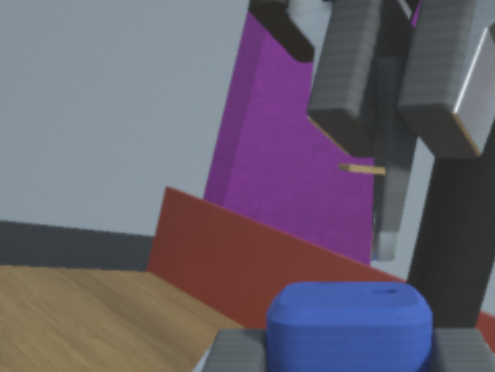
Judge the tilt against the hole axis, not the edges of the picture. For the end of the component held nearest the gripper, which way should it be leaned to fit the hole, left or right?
left

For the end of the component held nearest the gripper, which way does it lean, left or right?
right
